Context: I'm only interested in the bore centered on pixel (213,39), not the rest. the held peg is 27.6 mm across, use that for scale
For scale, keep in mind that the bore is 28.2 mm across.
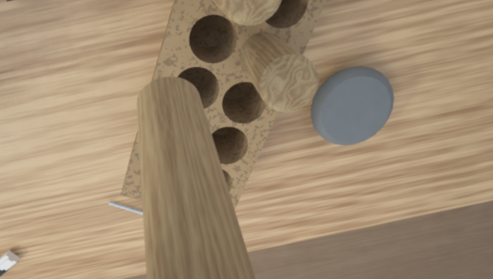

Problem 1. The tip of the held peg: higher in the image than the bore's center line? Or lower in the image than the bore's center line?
Lower

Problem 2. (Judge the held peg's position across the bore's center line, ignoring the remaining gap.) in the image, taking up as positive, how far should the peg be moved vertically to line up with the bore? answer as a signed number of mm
+15 mm

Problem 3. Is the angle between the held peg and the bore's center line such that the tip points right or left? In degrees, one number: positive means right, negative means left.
-7

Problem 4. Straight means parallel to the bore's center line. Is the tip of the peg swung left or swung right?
It's swung left.

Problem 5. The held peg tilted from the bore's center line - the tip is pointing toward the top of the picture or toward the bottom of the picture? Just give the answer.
Up

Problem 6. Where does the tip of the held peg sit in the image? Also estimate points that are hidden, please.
[168, 101]

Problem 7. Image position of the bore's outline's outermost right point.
[237, 39]

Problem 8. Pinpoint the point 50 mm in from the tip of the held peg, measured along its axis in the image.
[184, 188]

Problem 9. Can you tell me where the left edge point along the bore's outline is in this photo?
[189, 40]

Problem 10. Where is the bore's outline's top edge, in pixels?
[213, 14]

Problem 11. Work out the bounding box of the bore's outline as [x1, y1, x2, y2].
[189, 14, 237, 63]

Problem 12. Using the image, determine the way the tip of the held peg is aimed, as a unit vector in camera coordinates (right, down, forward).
[-0.19, -0.62, 0.76]

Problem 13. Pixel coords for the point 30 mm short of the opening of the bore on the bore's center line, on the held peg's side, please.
[218, 50]

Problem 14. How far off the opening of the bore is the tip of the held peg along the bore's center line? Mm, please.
Hard to tell when looking along the axis: probably 48 to 71 mm. A side view would help.

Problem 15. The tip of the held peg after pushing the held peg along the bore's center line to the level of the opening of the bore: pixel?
[171, 65]

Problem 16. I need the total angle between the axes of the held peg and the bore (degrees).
16 degrees
